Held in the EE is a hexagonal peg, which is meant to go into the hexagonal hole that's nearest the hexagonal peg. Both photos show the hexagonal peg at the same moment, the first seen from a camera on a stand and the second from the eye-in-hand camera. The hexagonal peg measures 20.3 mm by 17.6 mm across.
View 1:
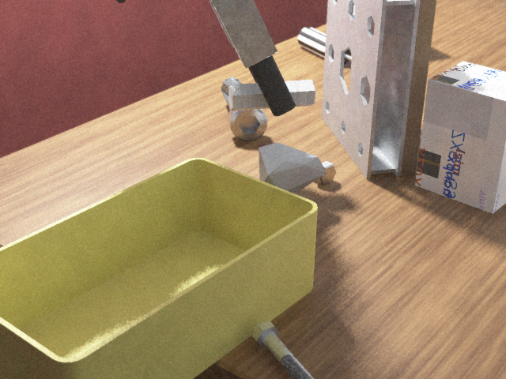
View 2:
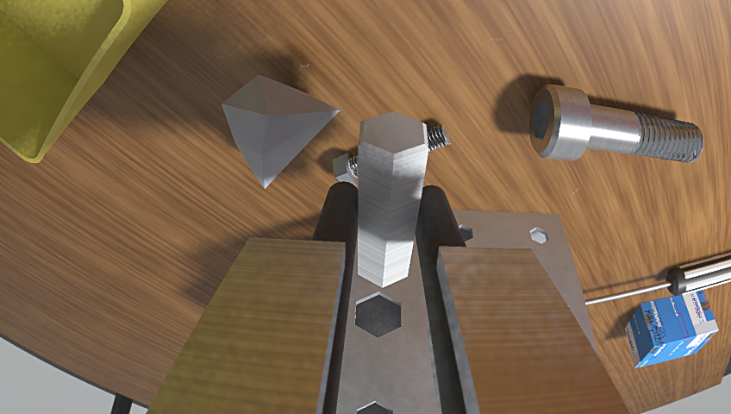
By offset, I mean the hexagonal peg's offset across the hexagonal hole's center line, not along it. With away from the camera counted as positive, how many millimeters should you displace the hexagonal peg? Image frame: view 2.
1.2 mm
